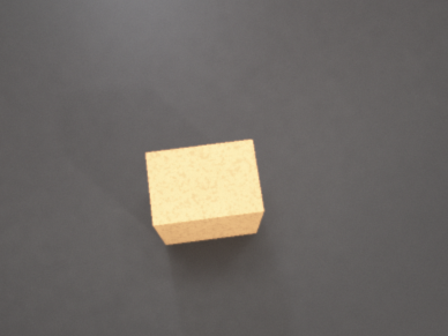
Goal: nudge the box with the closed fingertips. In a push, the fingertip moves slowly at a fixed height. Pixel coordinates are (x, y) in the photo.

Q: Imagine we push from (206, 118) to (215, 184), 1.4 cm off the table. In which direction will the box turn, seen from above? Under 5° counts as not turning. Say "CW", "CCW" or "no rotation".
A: CW
